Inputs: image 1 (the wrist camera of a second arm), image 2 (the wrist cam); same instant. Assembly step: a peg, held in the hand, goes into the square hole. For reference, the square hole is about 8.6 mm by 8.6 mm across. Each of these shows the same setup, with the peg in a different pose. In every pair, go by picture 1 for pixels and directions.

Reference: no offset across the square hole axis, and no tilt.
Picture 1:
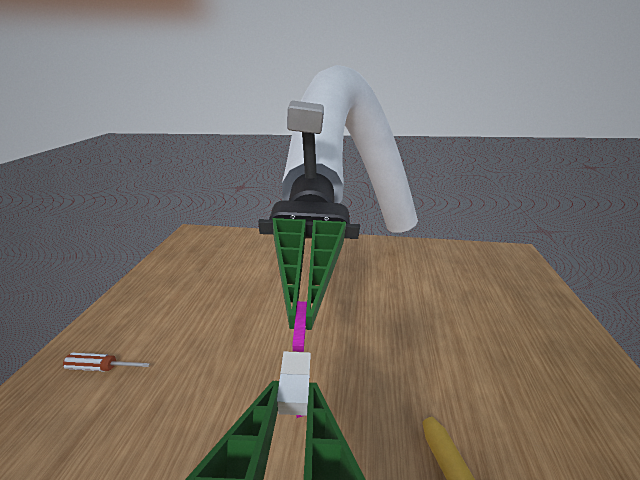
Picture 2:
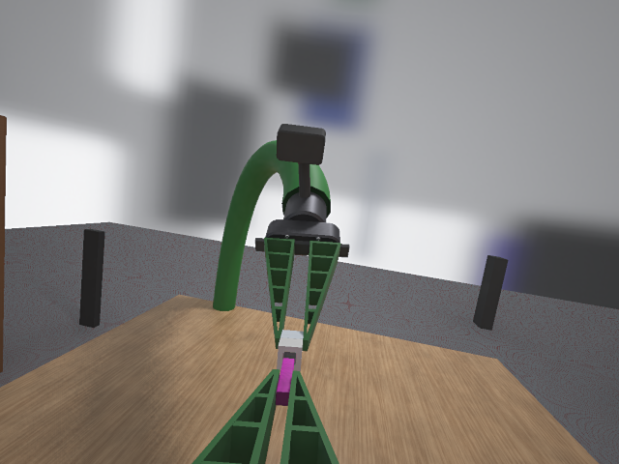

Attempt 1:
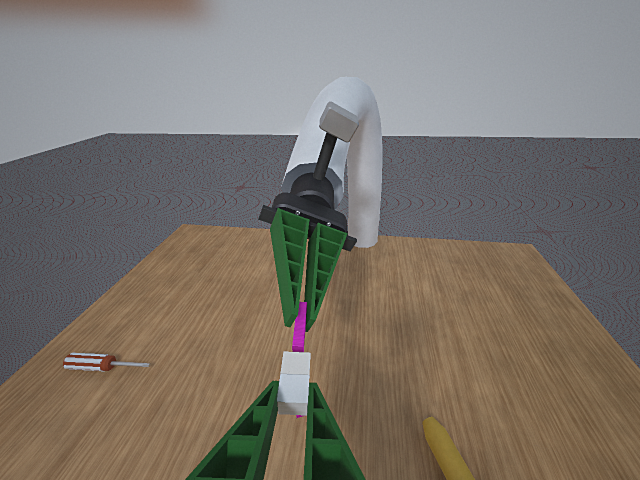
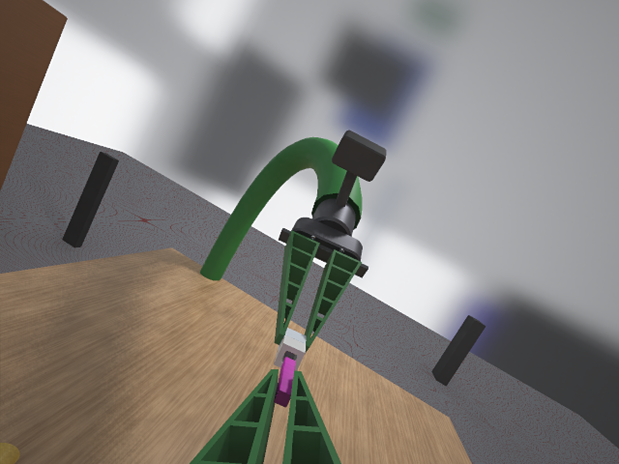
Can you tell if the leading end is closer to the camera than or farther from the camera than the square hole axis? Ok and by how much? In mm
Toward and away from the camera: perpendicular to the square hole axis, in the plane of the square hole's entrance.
0.0 mm

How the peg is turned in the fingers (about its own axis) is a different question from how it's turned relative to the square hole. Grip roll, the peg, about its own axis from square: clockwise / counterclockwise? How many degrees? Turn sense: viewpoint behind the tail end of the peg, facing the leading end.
20 deg clockwise

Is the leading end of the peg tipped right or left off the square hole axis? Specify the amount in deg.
0 deg

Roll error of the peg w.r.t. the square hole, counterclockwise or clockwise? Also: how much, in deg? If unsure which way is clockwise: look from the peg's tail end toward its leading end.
0 deg
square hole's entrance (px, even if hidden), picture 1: [297, 359]
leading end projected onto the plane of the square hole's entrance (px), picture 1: [297, 359]

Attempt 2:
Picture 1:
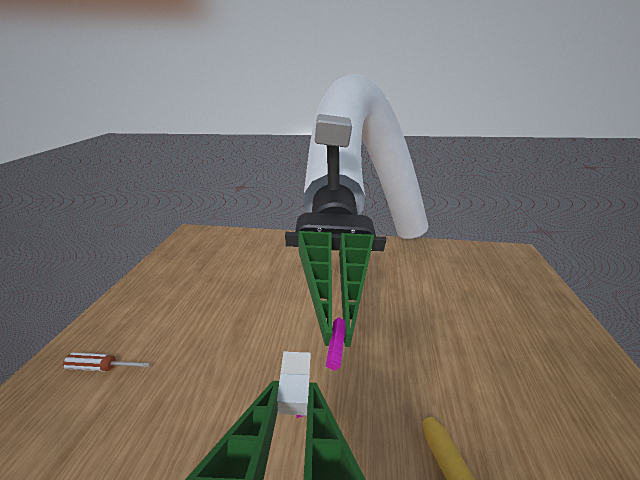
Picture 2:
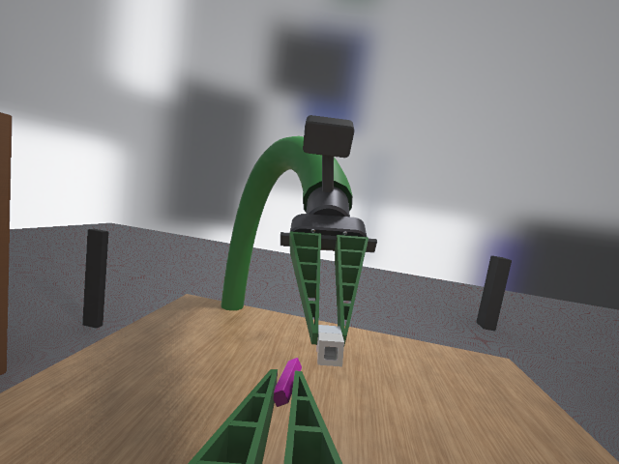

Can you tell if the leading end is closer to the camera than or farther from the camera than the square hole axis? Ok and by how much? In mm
9.0 mm farther

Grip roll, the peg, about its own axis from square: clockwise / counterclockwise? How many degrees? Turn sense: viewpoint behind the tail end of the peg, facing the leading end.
29 deg counterclockwise

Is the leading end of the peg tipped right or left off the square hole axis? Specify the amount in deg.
9 deg left

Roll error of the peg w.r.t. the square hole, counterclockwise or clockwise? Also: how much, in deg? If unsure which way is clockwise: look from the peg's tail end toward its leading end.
29 deg counterclockwise
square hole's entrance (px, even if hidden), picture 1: [297, 359]
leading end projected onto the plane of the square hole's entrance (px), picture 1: [332, 368]

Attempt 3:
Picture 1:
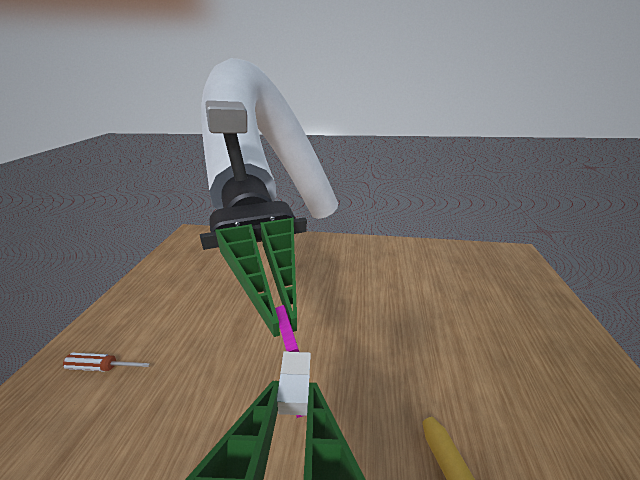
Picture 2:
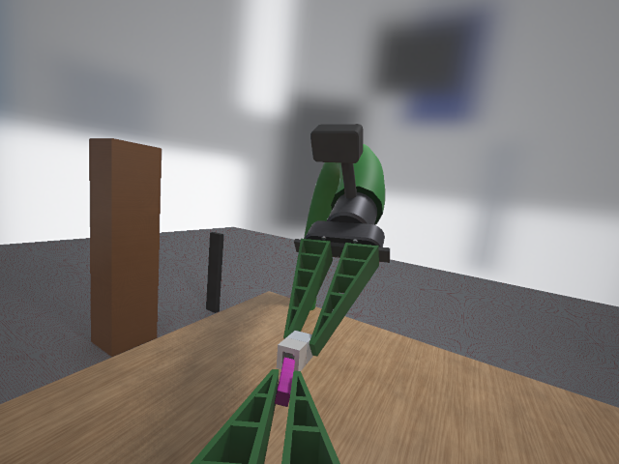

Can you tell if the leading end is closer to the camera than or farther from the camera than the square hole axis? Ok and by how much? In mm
0.5 mm farther

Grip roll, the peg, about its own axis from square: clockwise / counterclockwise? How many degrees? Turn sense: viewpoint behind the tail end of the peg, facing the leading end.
10 deg clockwise

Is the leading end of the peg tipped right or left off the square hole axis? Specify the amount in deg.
21 deg right

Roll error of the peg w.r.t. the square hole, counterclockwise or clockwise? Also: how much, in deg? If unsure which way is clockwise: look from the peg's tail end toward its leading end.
10 deg clockwise
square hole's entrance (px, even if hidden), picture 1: [297, 359]
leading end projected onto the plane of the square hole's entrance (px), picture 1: [292, 359]

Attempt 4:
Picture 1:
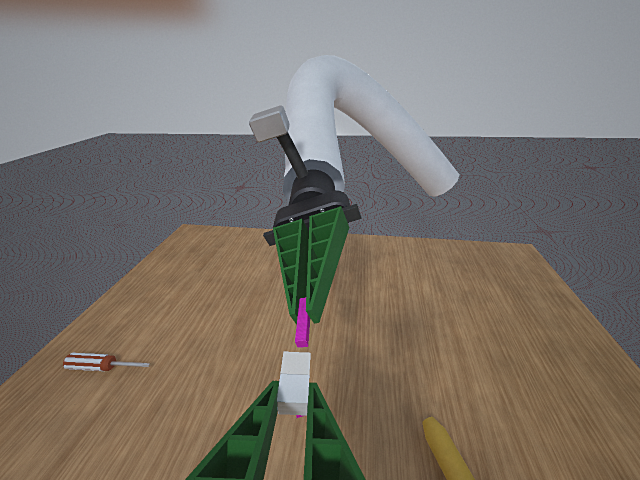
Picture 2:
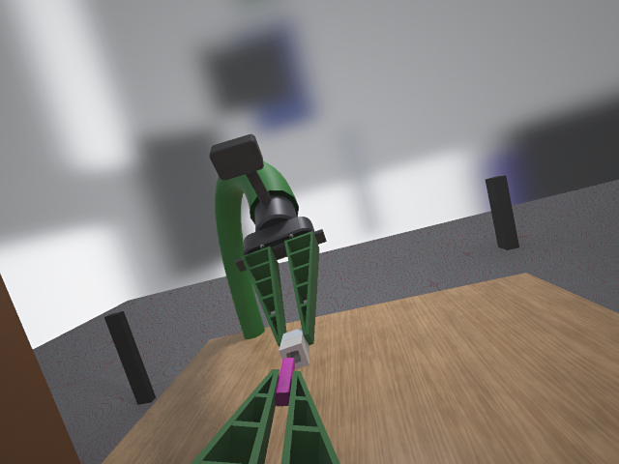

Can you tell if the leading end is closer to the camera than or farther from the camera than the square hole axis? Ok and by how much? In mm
2.0 mm closer

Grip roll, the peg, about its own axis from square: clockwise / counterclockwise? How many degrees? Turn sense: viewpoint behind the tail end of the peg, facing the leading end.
8 deg counterclockwise

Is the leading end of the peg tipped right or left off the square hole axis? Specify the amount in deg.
1 deg left

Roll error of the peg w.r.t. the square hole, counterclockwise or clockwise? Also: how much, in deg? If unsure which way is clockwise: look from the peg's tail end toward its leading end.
15 deg clockwise
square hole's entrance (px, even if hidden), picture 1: [297, 359]
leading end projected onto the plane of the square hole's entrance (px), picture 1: [300, 357]
